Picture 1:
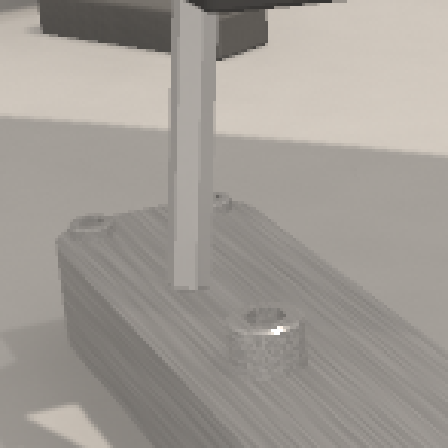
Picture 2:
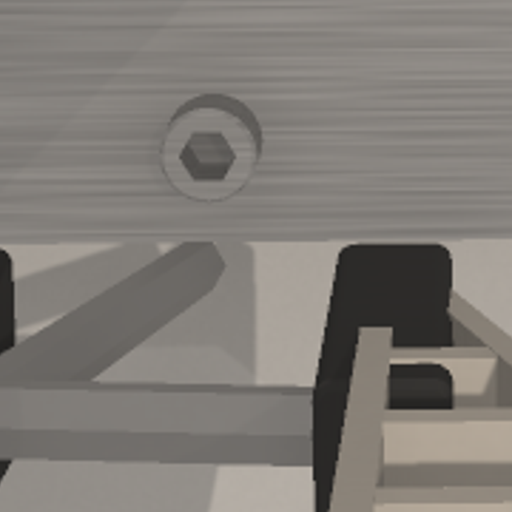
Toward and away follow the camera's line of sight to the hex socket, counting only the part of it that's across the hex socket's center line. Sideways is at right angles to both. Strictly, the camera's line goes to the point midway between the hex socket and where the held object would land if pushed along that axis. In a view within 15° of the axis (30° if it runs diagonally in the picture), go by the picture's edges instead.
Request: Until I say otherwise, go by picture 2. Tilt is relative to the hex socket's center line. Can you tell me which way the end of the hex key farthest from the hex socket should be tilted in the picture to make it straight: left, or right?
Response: Right
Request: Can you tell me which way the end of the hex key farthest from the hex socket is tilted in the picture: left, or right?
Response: Left
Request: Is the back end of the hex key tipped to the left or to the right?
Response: left
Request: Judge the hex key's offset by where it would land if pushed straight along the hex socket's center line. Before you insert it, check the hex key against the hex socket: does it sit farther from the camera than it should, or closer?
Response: Farther
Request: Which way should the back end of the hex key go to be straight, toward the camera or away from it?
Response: Away from the camera, by 6°.
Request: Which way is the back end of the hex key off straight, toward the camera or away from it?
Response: Toward the camera, by 6°.
